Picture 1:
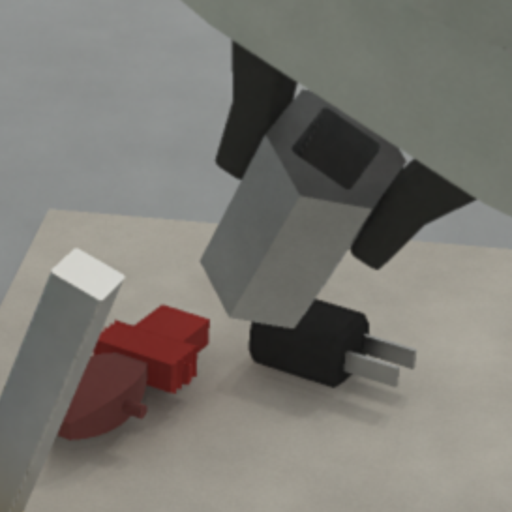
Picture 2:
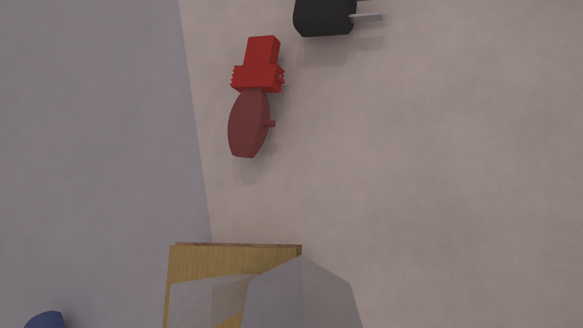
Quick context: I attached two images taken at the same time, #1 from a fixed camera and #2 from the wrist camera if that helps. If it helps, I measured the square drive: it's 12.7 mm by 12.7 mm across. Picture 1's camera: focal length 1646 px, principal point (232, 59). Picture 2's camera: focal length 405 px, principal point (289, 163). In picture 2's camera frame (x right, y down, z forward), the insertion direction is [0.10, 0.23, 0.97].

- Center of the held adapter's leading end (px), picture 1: (262, 272)
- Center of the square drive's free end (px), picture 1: (88, 273)
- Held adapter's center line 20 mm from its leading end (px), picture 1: (291, 224)
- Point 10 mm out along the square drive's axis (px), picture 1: (104, 236)
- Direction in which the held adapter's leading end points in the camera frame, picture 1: [-0.26, 0.57, 0.78]
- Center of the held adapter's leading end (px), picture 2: (298, 307)
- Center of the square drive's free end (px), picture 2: (189, 306)
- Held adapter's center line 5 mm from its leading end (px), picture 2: (299, 319)
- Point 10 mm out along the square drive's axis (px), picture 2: (177, 311)
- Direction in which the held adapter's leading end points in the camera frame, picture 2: [0.00, -0.22, 0.98]
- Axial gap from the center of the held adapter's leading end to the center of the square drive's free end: 19.4 mm
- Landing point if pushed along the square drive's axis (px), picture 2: (304, 299)
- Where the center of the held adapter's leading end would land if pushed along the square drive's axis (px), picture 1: (228, 344)
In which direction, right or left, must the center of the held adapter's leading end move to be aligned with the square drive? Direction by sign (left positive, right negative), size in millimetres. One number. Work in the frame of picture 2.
33.2
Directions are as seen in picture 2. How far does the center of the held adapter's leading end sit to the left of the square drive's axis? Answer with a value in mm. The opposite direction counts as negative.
-33.2
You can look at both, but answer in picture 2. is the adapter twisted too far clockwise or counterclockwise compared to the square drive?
clockwise
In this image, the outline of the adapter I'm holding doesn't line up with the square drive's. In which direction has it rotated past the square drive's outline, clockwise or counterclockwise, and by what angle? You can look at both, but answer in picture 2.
Clockwise, 2°.
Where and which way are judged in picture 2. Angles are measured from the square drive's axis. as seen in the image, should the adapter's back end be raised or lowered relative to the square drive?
it should be raised.
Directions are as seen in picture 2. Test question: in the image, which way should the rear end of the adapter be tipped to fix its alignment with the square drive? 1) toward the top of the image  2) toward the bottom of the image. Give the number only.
1
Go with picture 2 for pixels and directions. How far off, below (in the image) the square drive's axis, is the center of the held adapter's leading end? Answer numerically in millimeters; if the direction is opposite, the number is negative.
-2.5
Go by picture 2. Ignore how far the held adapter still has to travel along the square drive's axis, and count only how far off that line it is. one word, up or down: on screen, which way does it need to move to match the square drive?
down
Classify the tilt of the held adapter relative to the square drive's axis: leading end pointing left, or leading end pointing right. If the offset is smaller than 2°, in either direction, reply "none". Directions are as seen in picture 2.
Left
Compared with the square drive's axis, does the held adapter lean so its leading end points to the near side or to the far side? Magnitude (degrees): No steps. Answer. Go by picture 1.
26° to the far side
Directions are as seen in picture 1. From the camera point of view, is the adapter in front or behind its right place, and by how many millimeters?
In front, 2.7 mm
